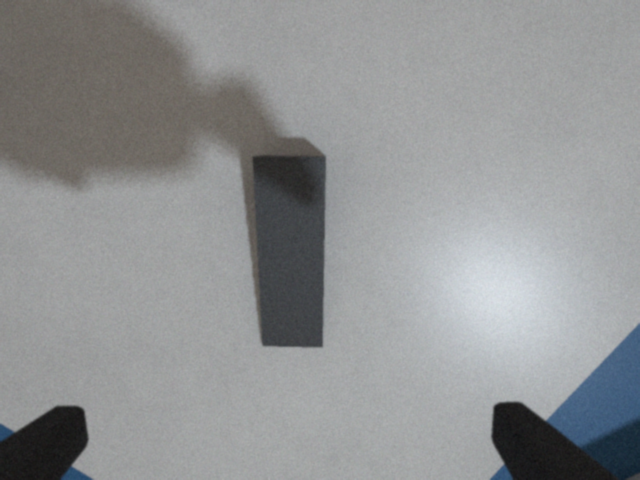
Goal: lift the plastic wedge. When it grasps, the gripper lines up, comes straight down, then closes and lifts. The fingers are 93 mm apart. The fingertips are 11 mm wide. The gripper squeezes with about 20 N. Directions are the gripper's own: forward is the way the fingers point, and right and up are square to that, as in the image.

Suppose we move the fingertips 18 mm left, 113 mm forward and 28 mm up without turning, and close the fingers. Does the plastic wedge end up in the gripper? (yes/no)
yes

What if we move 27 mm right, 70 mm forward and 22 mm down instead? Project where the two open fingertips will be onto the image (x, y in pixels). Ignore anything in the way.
(256, 363) and (493, 360)

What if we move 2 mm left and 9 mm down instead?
(85, 457) and (482, 455)

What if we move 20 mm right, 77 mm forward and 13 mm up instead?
(235, 273) and (472, 270)

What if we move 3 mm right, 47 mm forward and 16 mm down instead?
(175, 379) and (447, 377)
